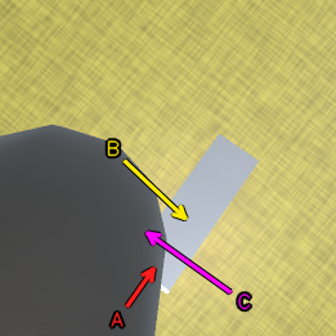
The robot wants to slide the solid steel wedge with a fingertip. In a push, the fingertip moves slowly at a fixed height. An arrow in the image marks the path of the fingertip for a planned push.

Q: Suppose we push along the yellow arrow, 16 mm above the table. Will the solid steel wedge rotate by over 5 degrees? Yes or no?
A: Yes
